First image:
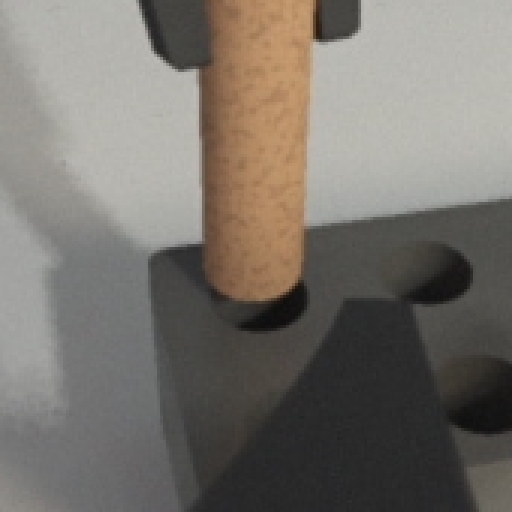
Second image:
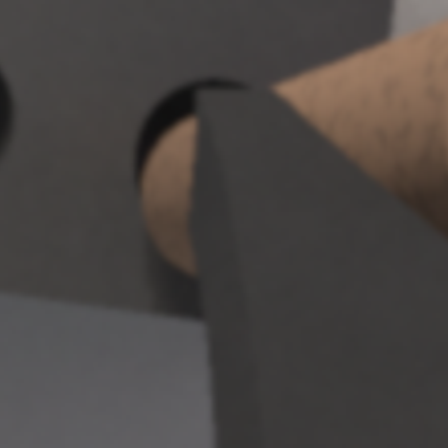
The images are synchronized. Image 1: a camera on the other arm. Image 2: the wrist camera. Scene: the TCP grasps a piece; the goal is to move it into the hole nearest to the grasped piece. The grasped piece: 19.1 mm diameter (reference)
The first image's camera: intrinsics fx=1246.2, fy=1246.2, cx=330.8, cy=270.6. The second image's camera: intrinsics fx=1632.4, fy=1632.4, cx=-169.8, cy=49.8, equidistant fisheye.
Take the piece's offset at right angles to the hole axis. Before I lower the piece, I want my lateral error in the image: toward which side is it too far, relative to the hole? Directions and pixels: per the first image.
The left.
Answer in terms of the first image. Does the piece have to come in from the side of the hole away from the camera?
Yes
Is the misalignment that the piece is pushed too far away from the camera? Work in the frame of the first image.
Yes
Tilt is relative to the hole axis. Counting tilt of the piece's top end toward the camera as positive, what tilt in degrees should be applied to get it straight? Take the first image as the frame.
-3.0°
